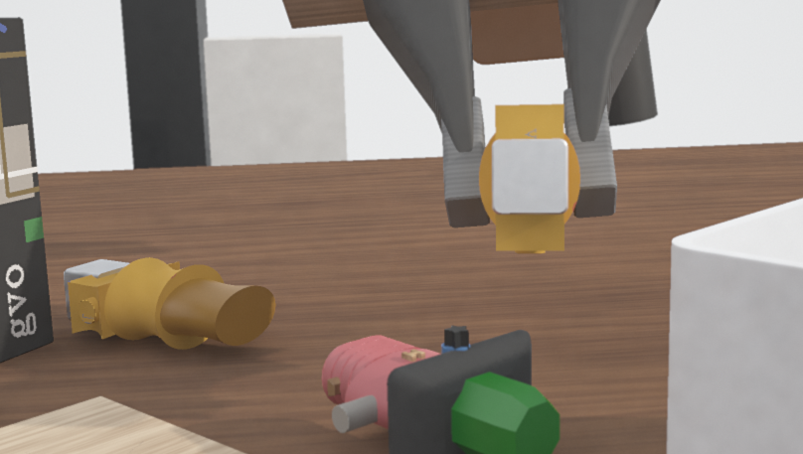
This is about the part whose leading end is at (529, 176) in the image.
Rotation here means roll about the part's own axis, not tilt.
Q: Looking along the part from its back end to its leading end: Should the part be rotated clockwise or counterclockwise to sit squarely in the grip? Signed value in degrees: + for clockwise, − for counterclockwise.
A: 4
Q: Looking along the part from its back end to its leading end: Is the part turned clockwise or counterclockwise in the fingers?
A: counterclockwise
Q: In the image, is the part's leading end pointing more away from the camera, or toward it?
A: toward
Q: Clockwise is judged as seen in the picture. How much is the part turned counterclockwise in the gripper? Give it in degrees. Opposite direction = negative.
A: -4
